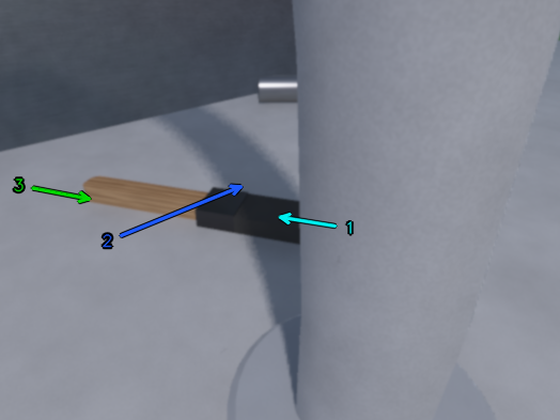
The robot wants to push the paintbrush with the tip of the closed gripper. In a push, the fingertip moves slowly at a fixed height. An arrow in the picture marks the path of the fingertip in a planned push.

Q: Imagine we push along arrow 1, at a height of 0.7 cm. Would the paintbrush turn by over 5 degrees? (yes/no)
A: no
